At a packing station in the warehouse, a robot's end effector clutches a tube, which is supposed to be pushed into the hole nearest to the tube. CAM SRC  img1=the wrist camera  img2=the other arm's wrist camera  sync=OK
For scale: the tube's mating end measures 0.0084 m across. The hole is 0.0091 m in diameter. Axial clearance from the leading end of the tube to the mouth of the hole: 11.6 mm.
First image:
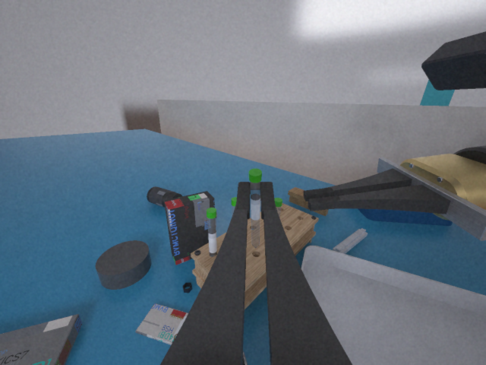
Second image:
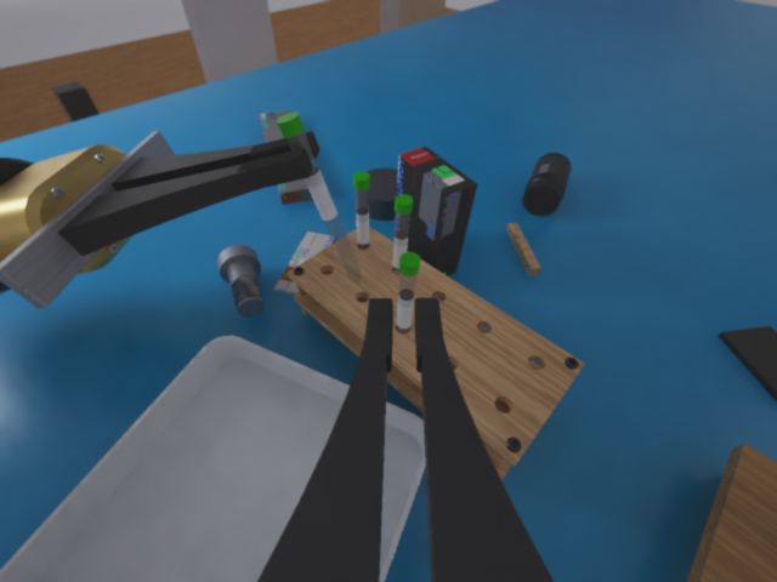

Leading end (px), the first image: (255, 247)
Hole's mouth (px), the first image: (256, 254)
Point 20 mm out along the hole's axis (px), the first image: (257, 239)
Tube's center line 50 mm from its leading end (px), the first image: (255, 216)
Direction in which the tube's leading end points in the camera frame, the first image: [0.04, 0.79, 0.61]
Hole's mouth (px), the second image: (362, 297)
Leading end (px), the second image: (358, 283)
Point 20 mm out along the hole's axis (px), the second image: (361, 275)
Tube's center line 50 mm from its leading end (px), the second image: (329, 216)
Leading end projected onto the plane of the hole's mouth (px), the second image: (359, 295)
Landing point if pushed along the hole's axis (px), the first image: (255, 255)
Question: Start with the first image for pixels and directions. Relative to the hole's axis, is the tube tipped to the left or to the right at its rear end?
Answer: Left
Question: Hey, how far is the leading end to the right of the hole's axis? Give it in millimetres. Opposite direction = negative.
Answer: -1.1
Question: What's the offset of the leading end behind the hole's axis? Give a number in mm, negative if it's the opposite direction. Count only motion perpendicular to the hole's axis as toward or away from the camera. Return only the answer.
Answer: -2.4
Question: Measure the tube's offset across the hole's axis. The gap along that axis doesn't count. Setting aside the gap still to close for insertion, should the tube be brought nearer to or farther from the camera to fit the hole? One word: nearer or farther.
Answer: farther
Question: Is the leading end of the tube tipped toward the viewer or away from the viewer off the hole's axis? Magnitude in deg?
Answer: Away, 16.4 degrees
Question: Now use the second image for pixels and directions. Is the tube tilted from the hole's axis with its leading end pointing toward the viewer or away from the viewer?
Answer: Toward
